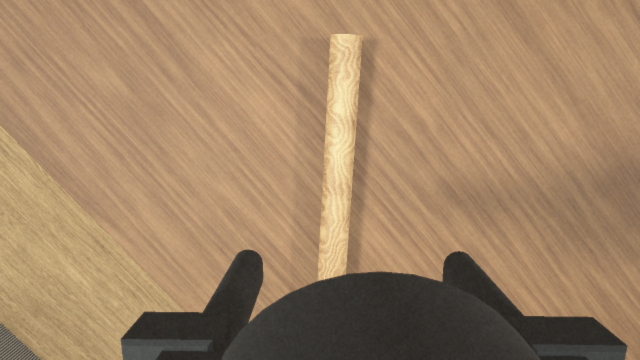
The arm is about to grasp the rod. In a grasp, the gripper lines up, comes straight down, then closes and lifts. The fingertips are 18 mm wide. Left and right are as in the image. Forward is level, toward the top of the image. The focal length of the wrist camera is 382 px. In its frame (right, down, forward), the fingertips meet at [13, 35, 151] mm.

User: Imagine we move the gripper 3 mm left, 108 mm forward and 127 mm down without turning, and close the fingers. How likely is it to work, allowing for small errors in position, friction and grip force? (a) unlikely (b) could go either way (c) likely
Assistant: c

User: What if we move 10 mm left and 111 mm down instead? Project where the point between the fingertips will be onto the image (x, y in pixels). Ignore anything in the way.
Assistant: [328, 198]

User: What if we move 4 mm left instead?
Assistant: [342, 269]

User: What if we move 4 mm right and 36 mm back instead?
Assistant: [361, 350]

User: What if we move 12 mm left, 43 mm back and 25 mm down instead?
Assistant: [322, 330]

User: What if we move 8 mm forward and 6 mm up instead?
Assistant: [353, 258]

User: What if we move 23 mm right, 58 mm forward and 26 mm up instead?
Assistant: [437, 127]

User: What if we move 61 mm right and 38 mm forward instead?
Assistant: [518, 175]
